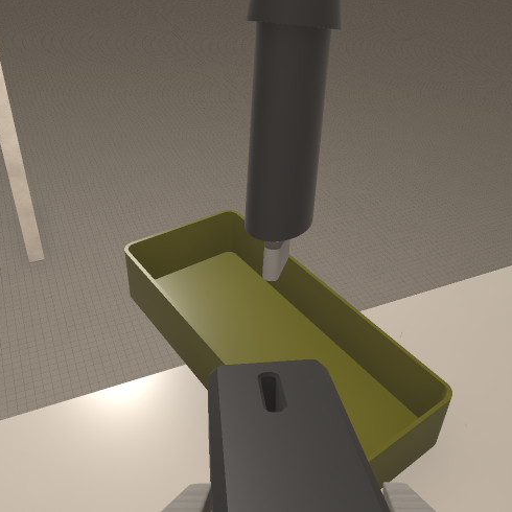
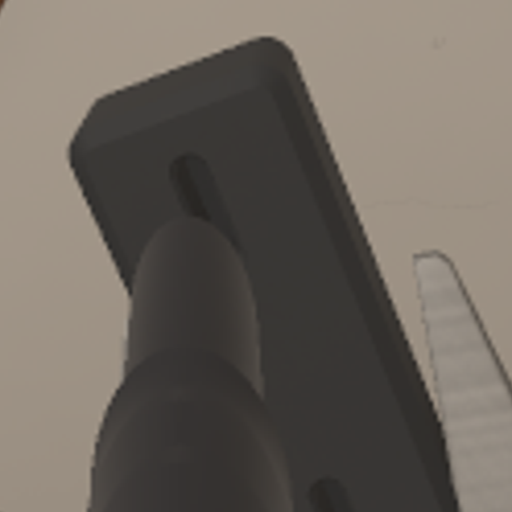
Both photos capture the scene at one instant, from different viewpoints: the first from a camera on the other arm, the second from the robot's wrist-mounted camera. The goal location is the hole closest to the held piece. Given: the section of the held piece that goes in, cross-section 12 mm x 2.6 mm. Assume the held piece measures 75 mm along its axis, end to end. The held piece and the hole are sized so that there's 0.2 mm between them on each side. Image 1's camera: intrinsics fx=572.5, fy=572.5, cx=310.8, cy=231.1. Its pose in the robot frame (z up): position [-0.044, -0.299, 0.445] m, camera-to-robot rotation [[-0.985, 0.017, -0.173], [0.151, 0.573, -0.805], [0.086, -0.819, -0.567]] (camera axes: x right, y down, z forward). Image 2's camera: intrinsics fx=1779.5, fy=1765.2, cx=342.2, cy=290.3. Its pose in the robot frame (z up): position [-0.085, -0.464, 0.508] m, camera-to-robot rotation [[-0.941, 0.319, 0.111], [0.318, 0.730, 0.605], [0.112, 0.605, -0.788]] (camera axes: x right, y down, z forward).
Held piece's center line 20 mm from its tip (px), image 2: (193, 394)
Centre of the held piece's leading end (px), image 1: (276, 267)
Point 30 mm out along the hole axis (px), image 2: (182, 318)
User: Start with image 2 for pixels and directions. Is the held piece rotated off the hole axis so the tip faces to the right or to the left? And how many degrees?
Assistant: Left, 5°
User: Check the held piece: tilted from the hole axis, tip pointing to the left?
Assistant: Yes
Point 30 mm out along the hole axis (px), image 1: (274, 229)
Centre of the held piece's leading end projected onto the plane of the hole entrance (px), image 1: (274, 391)
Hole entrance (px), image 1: (271, 390)
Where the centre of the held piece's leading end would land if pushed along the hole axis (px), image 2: (213, 218)
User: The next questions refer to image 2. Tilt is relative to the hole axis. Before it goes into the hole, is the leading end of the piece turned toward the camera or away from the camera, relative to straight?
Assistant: toward
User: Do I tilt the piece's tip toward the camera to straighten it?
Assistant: No.
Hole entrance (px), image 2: (208, 216)
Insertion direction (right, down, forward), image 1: [-0.03, 0.96, 0.27]
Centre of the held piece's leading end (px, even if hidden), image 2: (194, 295)
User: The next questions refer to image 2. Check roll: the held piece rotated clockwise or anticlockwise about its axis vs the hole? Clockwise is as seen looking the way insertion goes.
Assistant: Clockwise
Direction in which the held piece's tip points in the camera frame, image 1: [-0.09, 0.94, 0.33]
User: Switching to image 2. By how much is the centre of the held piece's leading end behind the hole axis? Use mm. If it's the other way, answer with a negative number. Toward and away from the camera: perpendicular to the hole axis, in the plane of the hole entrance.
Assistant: 0
